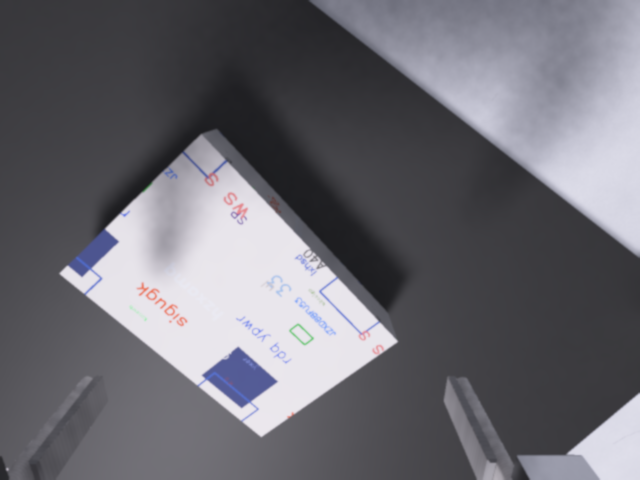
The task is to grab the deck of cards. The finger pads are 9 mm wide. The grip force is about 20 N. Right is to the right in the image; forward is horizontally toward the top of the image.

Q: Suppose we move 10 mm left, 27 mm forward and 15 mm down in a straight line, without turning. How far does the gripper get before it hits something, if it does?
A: All the way
